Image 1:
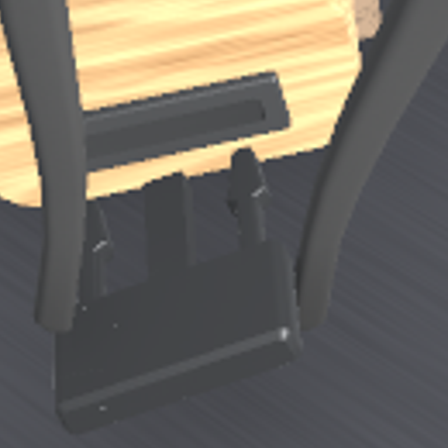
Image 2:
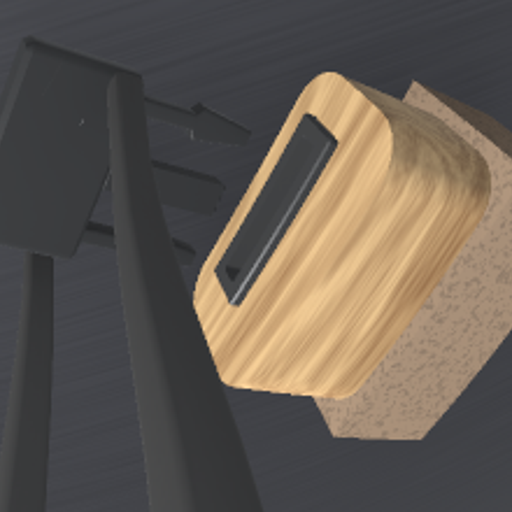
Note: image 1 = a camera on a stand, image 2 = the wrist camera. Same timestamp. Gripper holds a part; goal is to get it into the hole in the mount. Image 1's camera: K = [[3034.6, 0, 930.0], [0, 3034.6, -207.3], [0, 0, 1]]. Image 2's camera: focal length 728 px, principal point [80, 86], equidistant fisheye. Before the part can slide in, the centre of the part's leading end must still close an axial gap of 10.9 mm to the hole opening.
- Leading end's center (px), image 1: [167, 183]

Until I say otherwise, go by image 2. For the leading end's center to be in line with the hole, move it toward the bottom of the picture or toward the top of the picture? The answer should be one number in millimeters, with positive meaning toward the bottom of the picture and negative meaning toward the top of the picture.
0

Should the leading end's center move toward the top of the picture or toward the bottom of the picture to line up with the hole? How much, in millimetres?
0 mm
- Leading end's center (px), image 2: [216, 197]
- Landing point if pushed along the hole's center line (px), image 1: [165, 133]
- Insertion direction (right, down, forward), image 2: [0.91, 0.30, 0.28]
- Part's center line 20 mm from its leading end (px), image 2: [116, 170]
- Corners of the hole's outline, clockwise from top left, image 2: [303, 133], [314, 146], [232, 283], [224, 268]
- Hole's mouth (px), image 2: [267, 210]
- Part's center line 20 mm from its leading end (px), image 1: [172, 276]

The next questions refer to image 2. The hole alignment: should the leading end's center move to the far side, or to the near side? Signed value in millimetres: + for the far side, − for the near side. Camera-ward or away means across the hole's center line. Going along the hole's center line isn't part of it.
-1

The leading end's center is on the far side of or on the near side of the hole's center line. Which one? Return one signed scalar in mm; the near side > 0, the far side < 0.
-1
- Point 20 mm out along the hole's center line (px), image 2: [174, 184]

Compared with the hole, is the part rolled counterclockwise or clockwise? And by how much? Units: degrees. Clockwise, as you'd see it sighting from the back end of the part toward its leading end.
8 degrees counterclockwise
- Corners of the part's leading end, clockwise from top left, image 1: [75, 203], [250, 144], [259, 162], [85, 221]
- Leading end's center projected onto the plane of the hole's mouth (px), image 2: [265, 211]

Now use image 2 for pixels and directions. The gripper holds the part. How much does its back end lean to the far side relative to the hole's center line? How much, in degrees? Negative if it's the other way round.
-1

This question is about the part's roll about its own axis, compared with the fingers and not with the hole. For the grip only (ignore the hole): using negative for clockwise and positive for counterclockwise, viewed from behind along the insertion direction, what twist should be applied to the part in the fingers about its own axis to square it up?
-27°
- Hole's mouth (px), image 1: [161, 131]

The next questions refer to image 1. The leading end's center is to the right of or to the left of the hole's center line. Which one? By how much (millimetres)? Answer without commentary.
1 mm right
